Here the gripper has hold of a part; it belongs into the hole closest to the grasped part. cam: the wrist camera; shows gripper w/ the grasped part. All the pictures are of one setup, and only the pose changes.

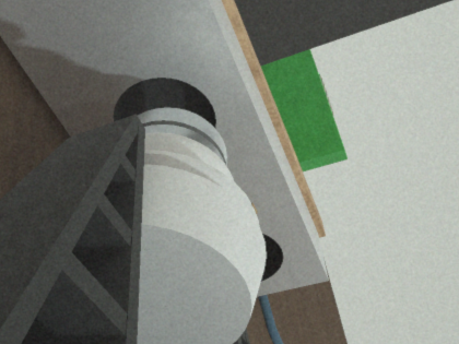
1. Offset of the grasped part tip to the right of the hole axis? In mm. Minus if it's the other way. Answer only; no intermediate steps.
2.8
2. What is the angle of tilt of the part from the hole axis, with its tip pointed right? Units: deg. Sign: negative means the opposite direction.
2.6
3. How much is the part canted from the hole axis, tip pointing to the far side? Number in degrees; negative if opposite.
2.2

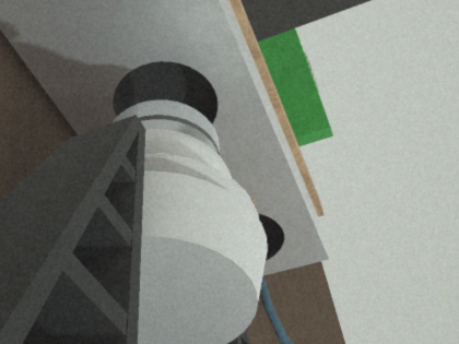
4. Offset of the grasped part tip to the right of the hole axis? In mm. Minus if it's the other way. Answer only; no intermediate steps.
0.0
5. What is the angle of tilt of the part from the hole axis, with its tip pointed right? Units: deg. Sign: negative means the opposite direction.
0.0
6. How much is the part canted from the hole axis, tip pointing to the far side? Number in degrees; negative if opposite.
0.0

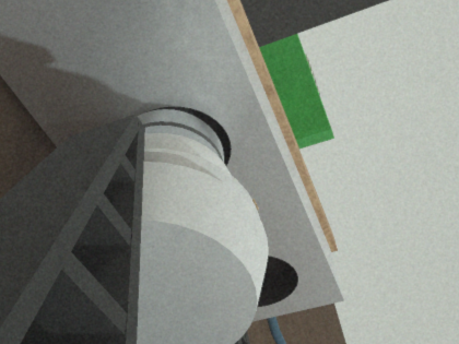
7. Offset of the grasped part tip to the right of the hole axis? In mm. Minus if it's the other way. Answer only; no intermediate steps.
-1.7
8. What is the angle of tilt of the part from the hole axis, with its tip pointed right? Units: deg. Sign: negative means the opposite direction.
2.5
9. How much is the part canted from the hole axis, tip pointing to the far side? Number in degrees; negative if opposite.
6.1

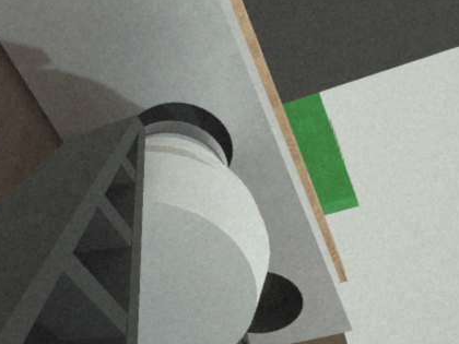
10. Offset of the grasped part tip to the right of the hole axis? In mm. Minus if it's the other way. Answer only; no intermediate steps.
-0.4
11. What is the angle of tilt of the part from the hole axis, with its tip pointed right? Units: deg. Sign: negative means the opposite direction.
1.4
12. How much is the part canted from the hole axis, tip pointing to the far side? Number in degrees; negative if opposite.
6.2

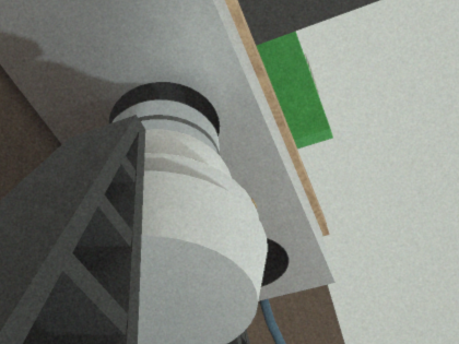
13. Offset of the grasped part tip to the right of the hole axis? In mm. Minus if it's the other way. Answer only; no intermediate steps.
-0.1
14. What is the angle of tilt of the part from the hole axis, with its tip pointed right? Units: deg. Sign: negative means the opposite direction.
0.1
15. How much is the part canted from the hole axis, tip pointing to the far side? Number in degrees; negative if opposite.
-0.1

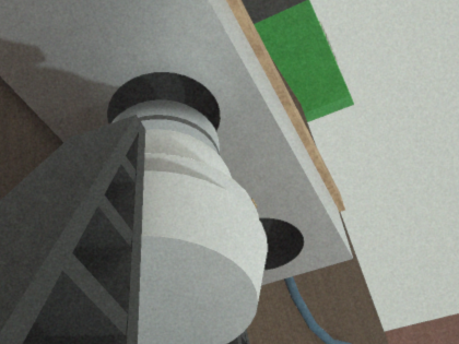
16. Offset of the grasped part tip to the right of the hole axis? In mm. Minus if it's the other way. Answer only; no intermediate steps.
0.0
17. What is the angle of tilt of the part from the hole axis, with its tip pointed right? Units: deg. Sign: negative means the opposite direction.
1.0
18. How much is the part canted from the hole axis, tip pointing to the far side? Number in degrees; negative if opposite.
2.5

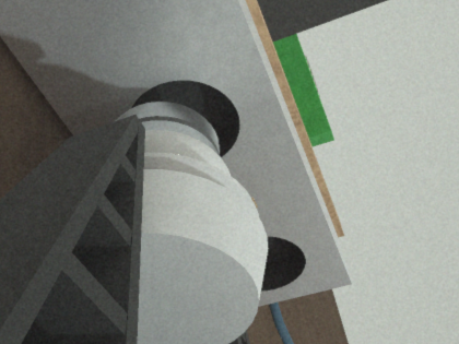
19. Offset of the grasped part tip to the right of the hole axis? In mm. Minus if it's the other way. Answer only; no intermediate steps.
-4.9
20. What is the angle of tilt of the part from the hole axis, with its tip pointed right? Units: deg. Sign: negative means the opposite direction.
-0.1
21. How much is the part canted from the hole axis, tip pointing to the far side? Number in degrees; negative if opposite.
0.8

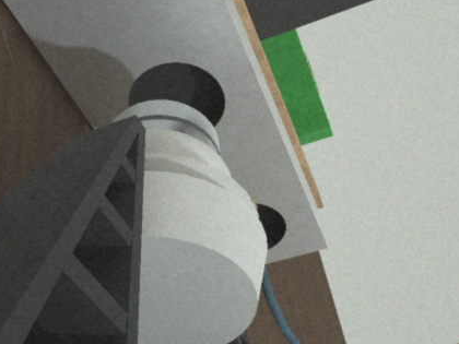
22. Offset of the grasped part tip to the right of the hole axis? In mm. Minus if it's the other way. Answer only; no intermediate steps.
-3.1
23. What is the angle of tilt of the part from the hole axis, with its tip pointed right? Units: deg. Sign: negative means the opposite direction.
0.0
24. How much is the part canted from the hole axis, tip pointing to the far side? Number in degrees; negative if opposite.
0.0
